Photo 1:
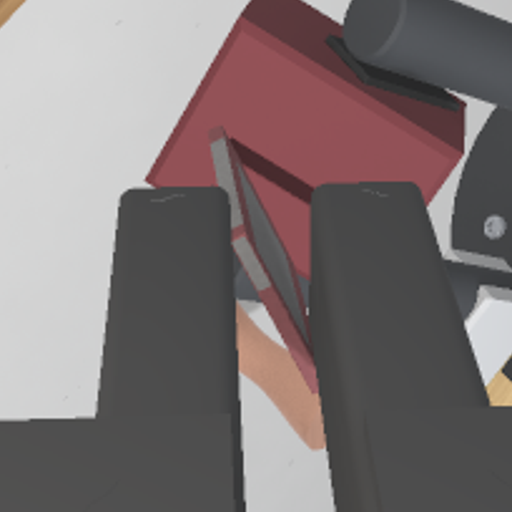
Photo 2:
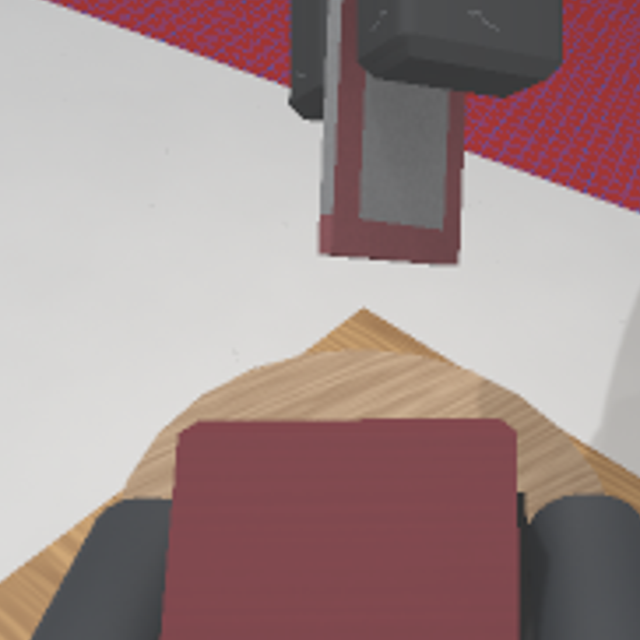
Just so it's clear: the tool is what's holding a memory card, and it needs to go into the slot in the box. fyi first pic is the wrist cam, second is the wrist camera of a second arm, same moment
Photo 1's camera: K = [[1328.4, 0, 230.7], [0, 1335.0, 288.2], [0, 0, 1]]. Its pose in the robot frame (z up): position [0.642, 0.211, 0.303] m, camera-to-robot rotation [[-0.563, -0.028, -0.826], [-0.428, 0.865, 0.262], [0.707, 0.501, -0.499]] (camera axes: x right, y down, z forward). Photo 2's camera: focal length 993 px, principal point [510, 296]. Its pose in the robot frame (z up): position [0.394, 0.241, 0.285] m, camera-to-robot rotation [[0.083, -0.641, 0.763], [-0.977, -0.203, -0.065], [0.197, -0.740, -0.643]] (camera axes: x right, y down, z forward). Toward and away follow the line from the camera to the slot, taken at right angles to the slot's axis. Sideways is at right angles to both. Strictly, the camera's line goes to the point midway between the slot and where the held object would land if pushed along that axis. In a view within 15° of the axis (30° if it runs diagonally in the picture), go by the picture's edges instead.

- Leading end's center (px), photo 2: [393, 261]
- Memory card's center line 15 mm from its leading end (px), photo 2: [398, 139]
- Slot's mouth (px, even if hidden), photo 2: [348, 445]
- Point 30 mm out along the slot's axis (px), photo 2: [357, 193]

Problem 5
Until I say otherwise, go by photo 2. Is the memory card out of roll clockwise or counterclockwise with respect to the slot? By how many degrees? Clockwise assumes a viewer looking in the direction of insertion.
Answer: 35° clockwise
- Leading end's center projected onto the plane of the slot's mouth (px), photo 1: [275, 146]

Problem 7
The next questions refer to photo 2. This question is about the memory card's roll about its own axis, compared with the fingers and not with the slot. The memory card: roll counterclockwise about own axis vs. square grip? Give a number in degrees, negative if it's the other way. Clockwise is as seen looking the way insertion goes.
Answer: 24
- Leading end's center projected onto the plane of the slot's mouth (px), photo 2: [389, 451]

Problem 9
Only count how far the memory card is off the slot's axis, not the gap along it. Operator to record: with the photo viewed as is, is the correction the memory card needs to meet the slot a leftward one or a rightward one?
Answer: Leftward

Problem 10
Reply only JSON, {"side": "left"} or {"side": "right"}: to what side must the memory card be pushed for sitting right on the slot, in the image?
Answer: {"side": "left"}
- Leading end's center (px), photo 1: [251, 198]
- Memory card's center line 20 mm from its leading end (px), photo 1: [268, 268]

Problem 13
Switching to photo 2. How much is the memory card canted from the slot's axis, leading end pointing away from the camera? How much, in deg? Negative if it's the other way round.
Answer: 16
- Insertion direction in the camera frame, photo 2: [0.01, 0.96, -0.28]
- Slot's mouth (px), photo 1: [294, 186]

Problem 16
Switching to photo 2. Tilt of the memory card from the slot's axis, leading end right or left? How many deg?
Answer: 1° left

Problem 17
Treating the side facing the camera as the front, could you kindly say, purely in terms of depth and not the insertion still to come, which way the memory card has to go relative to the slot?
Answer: Toward the front

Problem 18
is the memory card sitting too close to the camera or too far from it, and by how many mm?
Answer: too far from the camera, 5.2 mm
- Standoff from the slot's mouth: 23.4 mm
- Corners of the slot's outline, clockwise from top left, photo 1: [230, 137], [365, 220], [356, 234], [221, 152]
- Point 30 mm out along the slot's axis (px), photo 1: [265, 260]

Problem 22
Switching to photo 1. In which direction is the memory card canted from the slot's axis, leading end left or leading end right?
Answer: Left

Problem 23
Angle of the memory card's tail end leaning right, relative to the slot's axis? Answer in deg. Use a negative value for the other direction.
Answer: 16
